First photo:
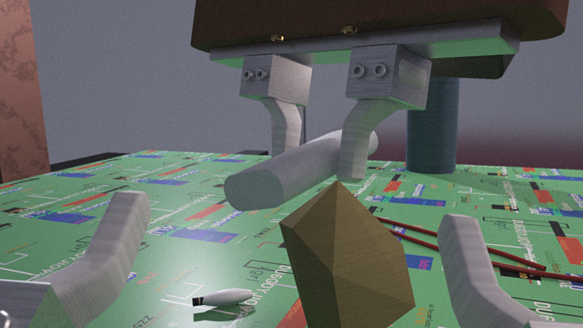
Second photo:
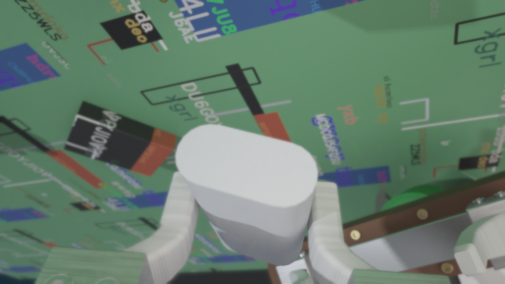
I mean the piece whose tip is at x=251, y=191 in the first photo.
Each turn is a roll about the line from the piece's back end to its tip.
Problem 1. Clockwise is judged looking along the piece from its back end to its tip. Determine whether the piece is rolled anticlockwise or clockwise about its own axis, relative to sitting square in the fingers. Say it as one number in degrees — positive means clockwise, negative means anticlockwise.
14
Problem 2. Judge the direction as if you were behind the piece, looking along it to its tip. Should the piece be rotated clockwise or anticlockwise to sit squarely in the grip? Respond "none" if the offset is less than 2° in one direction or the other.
anticlockwise
